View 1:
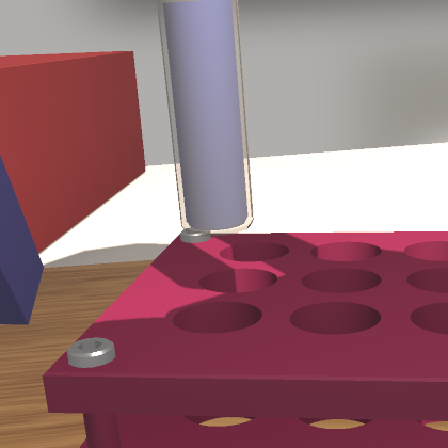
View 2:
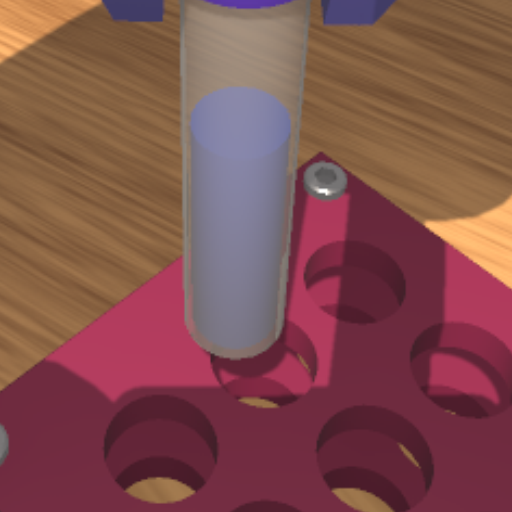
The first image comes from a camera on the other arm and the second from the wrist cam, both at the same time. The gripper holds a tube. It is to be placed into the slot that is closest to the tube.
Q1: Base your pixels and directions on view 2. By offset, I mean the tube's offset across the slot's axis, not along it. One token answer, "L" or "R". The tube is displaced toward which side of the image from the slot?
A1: L
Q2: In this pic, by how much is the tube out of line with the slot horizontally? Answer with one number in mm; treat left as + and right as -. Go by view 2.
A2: +4.6 mm
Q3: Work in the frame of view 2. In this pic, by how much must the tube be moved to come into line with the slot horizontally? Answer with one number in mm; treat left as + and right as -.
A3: -4.6 mm
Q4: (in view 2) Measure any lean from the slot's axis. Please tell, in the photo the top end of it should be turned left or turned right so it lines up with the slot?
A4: right
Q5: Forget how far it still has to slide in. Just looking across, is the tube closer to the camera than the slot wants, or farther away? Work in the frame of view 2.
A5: closer
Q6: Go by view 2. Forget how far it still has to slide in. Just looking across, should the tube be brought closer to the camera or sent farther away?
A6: farther away
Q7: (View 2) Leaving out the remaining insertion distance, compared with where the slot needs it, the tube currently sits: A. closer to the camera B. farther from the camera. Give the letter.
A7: A
